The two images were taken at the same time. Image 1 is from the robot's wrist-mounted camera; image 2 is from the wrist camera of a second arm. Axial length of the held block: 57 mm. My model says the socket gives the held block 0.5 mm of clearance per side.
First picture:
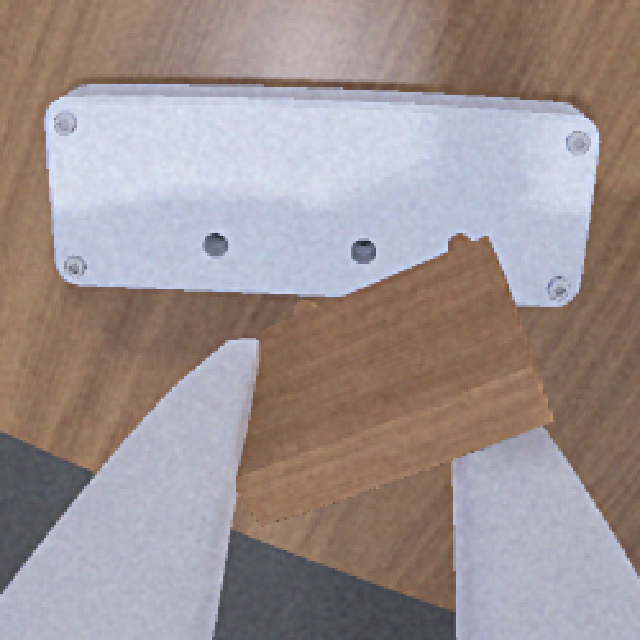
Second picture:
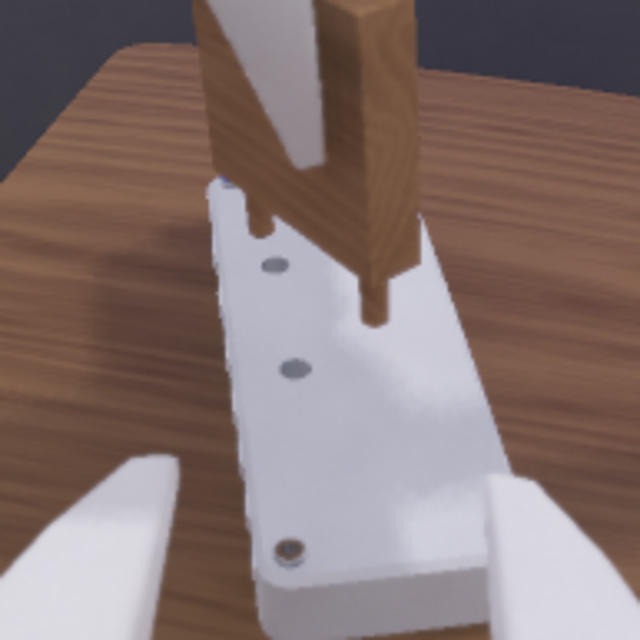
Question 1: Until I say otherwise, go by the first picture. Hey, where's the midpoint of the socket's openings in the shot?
(289, 248)
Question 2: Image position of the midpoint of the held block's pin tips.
(381, 276)
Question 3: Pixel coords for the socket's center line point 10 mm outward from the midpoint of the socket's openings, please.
(285, 265)
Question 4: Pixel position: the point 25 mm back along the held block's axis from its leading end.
(384, 339)
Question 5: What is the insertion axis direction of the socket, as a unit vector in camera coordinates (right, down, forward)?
[0.07, -0.42, 0.91]
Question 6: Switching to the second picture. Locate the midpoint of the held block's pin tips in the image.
(315, 274)
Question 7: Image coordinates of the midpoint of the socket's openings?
(284, 314)
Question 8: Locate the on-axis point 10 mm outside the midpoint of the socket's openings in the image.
(282, 272)
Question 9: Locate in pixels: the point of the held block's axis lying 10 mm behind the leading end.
(312, 225)
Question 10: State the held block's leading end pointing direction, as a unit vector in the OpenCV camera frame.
[0.10, 0.73, 0.67]
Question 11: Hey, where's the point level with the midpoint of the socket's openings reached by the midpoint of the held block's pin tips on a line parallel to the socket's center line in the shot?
(318, 378)
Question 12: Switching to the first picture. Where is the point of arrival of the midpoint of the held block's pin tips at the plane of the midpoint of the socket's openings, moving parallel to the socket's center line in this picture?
(379, 236)
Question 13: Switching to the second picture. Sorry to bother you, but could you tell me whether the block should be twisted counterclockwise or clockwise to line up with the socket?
Clockwise
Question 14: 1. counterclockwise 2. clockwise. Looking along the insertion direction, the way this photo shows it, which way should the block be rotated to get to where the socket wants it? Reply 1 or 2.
2
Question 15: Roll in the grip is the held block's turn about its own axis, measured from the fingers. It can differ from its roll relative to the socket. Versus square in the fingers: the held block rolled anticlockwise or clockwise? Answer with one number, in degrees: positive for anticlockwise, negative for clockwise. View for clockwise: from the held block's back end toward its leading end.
28
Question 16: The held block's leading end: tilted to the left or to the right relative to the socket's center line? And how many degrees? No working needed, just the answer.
2° right
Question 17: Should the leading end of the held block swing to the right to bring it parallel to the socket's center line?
No
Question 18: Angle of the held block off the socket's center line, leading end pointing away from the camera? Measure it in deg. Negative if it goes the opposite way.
0
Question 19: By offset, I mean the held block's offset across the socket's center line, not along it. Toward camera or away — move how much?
19 mm away from the camera.
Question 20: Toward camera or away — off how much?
19 mm toward the camera.
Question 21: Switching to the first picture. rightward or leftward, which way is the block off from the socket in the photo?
rightward
